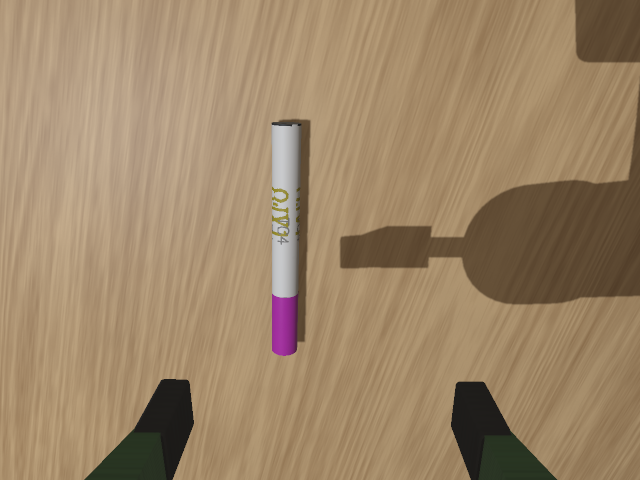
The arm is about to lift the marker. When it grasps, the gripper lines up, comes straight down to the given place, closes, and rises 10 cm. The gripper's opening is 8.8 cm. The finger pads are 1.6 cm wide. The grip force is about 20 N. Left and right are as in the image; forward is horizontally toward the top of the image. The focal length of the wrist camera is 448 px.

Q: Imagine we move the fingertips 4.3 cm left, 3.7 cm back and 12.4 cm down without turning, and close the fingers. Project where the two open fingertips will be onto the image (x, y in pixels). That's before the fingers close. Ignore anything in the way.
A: [184, 319] and [324, 320]

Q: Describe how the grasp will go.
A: It's held firmly, and lifts cleanly.
